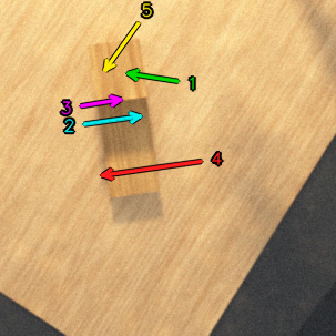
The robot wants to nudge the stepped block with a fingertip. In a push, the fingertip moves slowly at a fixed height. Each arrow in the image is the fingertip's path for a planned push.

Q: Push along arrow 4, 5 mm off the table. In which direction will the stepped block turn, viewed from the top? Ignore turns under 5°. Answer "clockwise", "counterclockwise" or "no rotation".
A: clockwise
